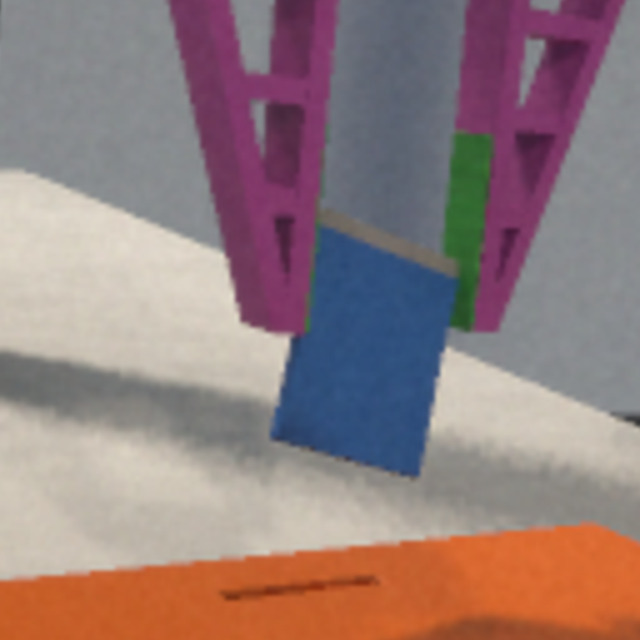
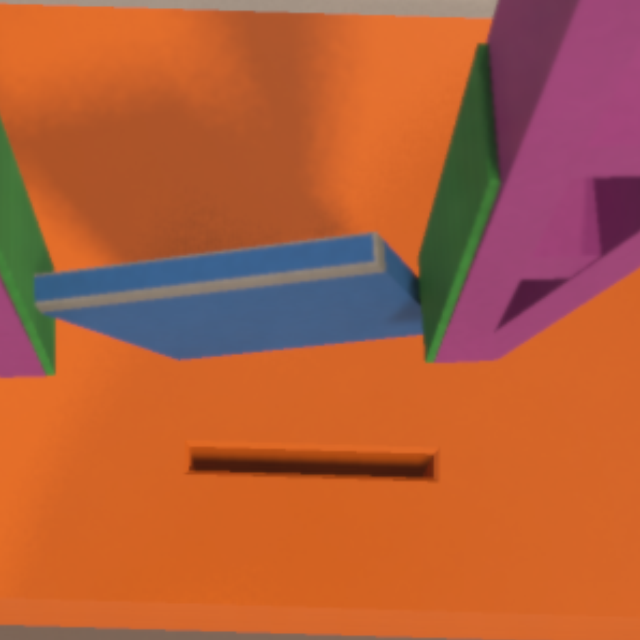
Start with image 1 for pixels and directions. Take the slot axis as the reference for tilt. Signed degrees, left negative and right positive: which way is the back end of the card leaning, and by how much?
+6°

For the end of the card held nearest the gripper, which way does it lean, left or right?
right

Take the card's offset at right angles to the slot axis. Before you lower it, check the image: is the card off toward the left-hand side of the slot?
No

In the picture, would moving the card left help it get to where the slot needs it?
Yes

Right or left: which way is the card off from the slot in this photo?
It's off to the right.

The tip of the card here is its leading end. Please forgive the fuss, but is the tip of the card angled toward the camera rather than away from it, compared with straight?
Yes

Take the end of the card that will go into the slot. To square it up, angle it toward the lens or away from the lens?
Away from the lens

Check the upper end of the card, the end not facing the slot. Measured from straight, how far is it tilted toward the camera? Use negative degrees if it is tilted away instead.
-19°

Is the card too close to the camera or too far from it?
Too close

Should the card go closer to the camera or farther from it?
Farther

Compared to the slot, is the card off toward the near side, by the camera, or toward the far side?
Toward the near side, 4 mm.
